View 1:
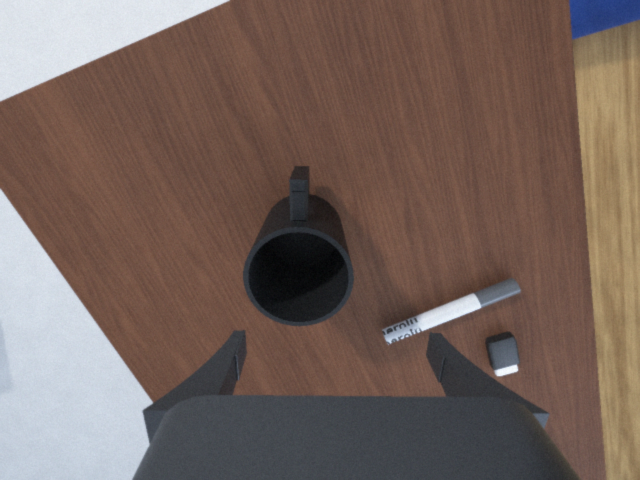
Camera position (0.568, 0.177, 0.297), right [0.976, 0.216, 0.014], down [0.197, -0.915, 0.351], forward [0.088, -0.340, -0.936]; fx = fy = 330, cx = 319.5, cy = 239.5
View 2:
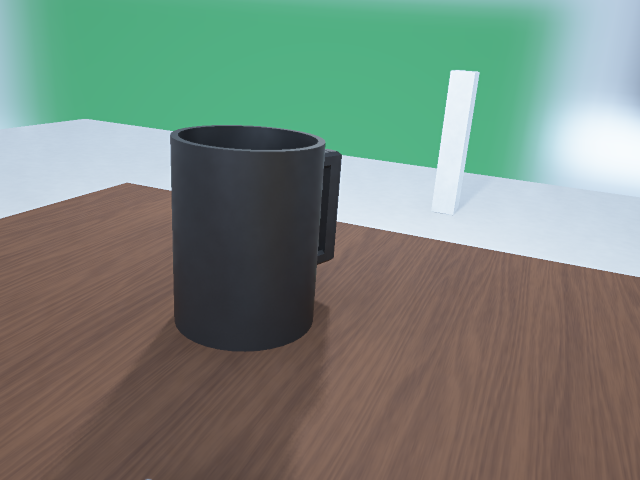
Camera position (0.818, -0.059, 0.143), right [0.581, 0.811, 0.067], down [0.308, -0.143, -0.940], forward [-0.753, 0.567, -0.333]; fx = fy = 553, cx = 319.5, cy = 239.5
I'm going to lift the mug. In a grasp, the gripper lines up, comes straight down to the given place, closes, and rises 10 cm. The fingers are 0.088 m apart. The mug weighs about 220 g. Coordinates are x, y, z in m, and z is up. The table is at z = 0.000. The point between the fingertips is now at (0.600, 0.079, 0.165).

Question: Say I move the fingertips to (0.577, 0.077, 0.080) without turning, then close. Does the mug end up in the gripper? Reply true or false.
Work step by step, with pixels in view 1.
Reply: Open fingertips: (236, 263) and (358, 265)
Their height above the table: 0.080 m
Way in: clear.
The fingers overlap it by 0.017 m from their tips.
Width at the pads: 0.073 m
Once gripped, the pads press on it head-on.
Weight: about 220 g
Center of mass: (301, 241), 0.003 m horizontally from the middle of where it's gripped
The pads can hold that.
Answer: true

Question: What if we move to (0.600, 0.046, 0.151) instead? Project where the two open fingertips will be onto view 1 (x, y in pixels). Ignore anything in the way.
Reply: (242, 373) and (400, 375)

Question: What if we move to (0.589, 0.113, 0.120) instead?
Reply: (249, 240) and (402, 243)

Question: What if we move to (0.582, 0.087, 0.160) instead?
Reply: (213, 315) and (393, 317)

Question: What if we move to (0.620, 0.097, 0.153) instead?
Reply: (295, 303) and (468, 306)

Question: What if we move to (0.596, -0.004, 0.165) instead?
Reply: (218, 459) and (373, 460)

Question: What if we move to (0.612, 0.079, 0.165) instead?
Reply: (269, 345) and (449, 347)

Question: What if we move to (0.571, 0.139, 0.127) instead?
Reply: (220, 192) and (388, 195)
